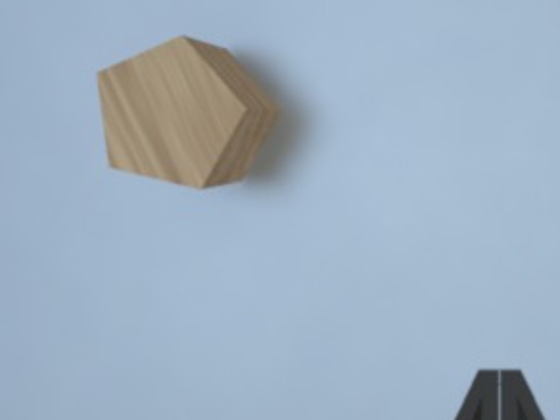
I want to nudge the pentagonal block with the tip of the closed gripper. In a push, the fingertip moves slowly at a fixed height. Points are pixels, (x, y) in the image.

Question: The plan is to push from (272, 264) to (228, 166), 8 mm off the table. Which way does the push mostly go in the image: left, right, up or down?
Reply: up

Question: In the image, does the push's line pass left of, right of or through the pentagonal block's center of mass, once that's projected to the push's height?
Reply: Through it

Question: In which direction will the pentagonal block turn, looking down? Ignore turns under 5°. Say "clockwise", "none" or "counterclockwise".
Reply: none
